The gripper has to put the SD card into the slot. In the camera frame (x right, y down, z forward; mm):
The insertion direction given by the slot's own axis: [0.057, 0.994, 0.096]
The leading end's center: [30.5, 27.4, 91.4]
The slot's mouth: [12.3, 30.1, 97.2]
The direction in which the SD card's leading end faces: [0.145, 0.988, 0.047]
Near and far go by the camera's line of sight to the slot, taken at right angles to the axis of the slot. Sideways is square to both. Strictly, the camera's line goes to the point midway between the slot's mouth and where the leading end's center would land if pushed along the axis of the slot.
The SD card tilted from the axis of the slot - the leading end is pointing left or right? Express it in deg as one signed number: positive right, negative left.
5.5
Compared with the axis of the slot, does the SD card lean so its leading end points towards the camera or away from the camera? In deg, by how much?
Towards, 1.7°
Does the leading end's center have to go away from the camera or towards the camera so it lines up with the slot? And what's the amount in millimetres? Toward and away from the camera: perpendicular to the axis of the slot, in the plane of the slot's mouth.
Away, 1.6 mm
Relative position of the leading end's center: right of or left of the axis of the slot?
Right
